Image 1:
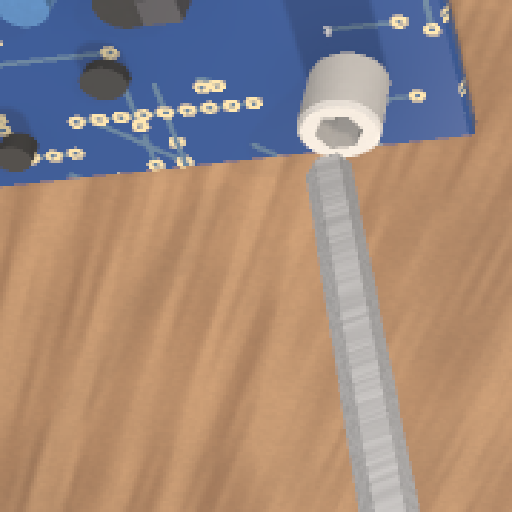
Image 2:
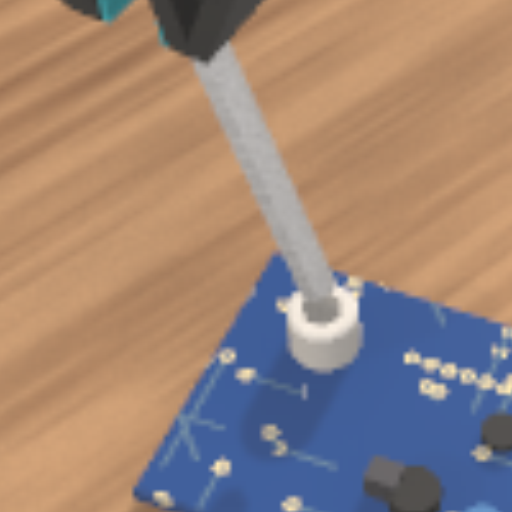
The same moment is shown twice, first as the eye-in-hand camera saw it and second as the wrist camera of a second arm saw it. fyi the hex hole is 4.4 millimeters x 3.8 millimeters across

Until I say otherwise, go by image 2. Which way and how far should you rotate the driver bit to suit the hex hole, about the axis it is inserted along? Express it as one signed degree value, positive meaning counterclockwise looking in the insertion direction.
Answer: +7°

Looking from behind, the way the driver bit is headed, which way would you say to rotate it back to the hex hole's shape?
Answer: Counterclockwise.

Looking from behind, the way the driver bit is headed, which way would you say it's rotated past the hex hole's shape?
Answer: Clockwise.

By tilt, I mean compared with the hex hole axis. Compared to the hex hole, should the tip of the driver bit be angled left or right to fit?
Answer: Left.

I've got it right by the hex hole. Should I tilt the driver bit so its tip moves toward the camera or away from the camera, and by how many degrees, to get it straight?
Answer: Tip away from the camera, 11°

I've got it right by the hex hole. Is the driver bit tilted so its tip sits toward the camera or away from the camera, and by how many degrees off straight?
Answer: Tip toward the camera, 11°

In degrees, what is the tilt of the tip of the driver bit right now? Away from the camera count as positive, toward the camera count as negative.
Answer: -11°
